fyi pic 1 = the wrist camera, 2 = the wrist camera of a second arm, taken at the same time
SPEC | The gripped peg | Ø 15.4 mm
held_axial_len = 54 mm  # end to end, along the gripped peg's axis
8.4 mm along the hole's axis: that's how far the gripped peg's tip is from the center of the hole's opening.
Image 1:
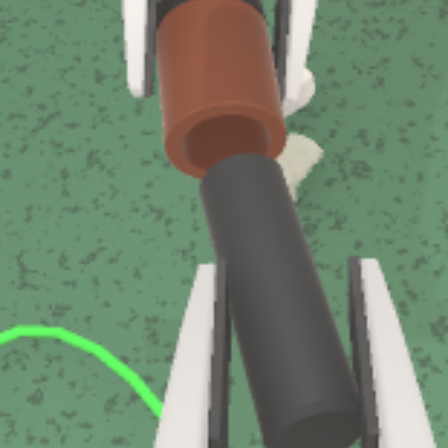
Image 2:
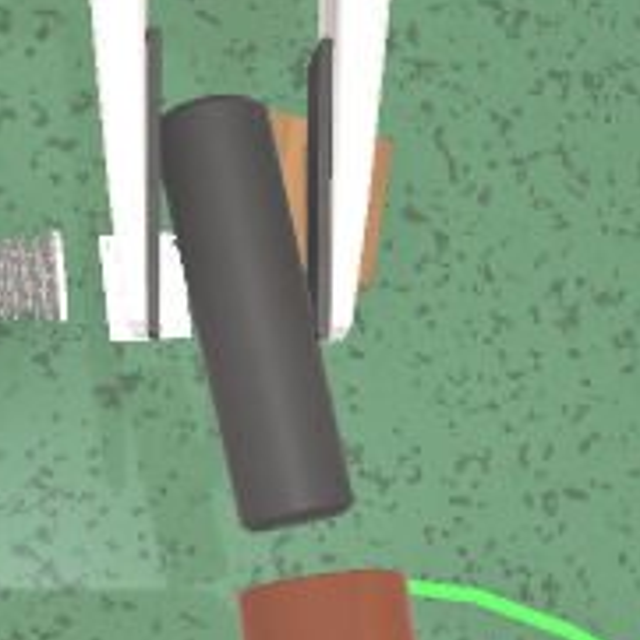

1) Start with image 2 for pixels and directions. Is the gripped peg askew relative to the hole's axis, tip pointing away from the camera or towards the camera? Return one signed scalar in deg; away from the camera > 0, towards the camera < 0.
+8
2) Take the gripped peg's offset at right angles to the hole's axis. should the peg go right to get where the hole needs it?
yes
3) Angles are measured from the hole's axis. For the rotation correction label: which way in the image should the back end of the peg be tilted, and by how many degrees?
Right, 5°
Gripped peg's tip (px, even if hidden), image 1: [240, 180]
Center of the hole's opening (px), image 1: [226, 144]
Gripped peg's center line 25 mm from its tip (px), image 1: [272, 286]
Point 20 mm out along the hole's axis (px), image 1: [238, 232]
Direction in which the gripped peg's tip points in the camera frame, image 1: [-0.24, -0.69, 0.69]
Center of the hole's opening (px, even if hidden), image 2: [321, 584]
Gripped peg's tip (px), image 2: [299, 523]
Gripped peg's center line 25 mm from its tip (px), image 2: [257, 334]
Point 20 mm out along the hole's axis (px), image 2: [300, 434]
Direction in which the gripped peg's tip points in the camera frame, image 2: [0.22, 0.98, 0.03]
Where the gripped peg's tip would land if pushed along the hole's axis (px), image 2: [308, 586]
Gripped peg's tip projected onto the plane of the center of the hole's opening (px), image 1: [235, 145]
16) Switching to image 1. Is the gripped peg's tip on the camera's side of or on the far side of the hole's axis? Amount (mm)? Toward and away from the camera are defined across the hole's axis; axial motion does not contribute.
1 mm to the far side
